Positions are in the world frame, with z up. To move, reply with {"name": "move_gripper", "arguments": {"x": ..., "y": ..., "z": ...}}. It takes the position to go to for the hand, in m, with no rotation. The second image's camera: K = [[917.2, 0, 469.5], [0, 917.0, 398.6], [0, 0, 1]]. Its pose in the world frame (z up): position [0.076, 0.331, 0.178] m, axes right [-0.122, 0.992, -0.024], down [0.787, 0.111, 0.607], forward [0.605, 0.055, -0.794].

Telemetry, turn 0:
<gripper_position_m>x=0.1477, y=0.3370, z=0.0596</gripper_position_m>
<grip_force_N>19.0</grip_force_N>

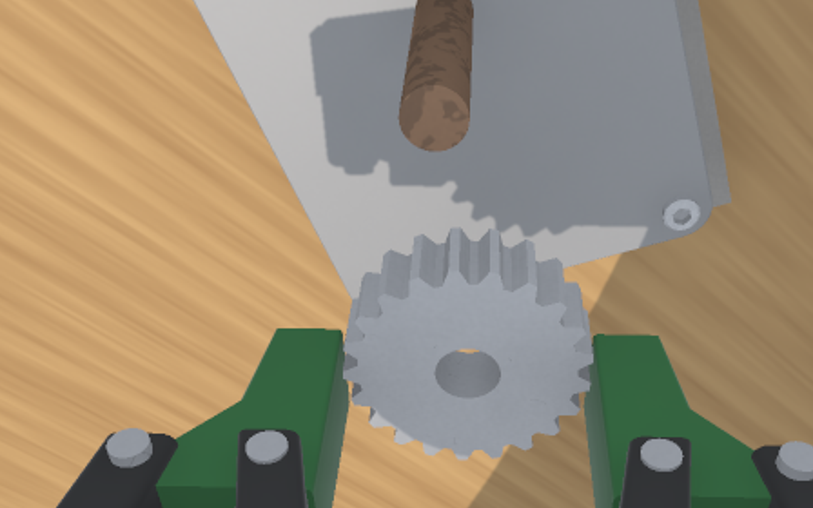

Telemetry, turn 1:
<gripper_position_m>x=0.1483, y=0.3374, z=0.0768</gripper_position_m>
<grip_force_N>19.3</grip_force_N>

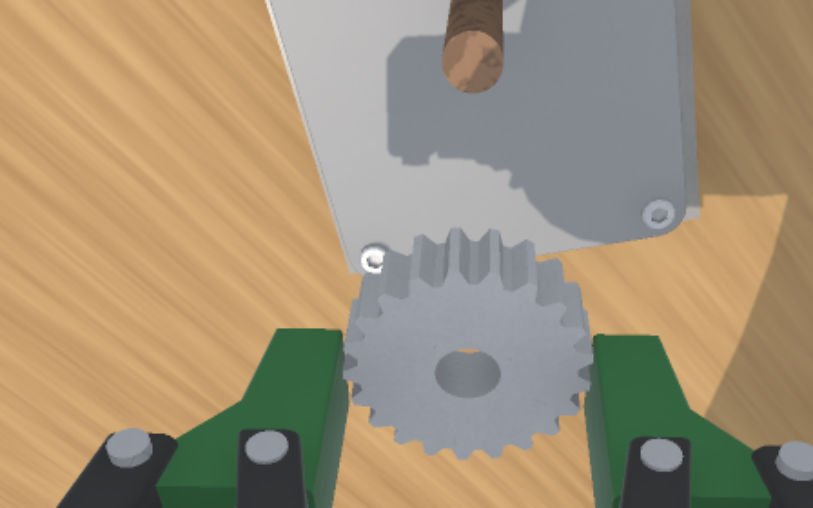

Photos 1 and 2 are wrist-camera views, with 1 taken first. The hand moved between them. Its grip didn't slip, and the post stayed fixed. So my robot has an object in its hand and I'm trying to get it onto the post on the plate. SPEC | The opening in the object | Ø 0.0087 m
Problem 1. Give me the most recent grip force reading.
19.3 N
